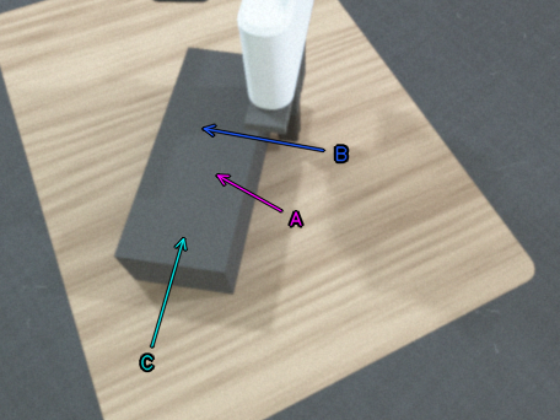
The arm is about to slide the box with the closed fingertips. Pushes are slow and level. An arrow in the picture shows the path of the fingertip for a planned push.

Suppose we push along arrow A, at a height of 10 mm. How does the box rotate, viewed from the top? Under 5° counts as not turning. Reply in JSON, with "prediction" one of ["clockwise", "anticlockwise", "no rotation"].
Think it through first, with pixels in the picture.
The push goes from (281, 210) to (218, 175).
In the picture, it goes mostly left.
The center of mass is at (209, 163). Projected to the push's height, it's at (212, 172).
The push's line passes through the center of mass.
Pushing left, through the center of mass, slides it with almost no turn.
Answer: {"prediction": "no rotation"}
